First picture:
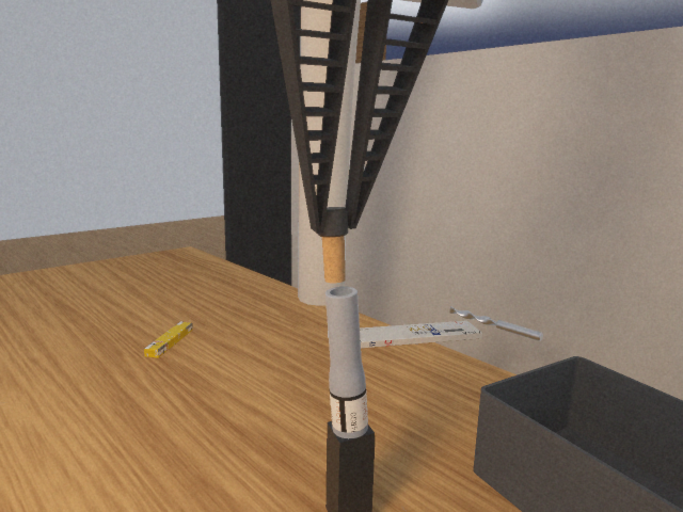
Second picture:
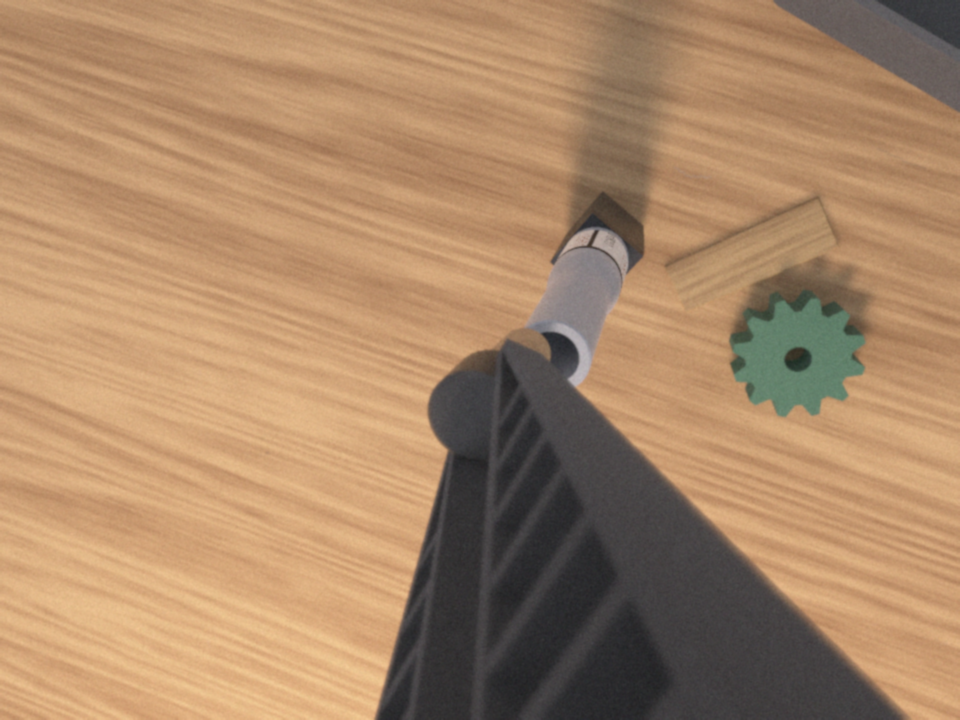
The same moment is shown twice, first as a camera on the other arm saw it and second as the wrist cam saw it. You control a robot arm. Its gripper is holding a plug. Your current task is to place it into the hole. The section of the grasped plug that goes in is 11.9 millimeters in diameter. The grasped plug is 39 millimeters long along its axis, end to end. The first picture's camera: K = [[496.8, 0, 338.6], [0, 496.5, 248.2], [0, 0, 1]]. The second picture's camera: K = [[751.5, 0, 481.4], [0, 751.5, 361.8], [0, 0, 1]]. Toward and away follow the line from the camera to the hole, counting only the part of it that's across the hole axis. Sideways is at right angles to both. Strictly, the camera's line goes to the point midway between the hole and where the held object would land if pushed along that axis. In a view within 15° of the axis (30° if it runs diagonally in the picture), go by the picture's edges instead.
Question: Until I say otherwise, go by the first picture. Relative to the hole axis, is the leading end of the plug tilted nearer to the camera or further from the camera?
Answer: nearer
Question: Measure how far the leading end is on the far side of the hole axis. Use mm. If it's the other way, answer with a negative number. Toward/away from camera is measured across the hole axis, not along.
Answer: 4.9
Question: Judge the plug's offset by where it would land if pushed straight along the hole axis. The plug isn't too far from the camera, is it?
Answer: Yes, it is.
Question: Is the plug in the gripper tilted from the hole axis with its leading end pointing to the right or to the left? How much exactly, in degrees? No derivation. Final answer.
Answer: left, 1°
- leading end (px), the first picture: (335, 280)
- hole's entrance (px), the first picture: (341, 291)
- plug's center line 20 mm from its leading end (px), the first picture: (333, 244)
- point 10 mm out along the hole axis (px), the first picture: (340, 274)
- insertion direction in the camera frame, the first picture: [0.06, 0.96, 0.26]
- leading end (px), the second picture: (525, 352)
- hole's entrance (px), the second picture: (551, 357)
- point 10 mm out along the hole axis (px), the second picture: (543, 375)
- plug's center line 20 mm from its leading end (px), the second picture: (501, 382)
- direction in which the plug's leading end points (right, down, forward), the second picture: [0.28, -0.29, 0.91]
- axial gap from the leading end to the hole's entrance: 4.9 mm
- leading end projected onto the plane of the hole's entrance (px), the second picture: (529, 344)
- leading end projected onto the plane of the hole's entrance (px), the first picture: (335, 288)
